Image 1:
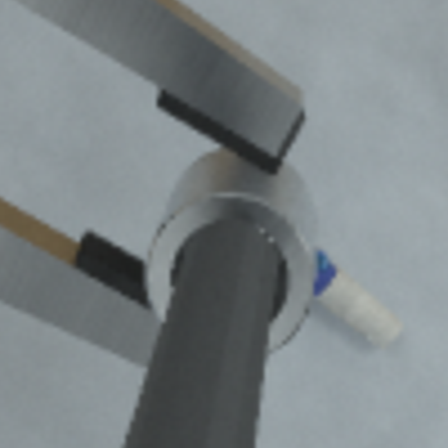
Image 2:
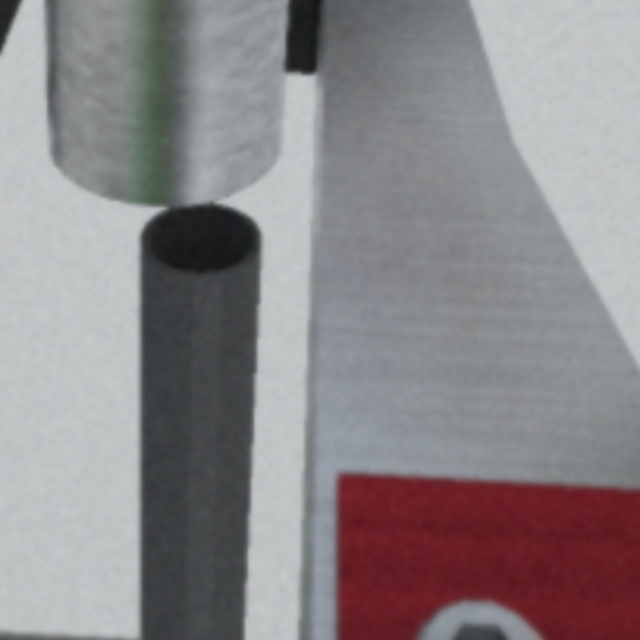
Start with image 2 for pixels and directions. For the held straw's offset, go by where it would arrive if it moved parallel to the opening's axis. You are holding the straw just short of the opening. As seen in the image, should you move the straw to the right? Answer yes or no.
No

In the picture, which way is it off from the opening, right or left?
right

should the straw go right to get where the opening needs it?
no

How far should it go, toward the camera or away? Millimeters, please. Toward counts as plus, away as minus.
-2 mm

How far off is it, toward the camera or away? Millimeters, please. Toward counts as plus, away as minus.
+2 mm
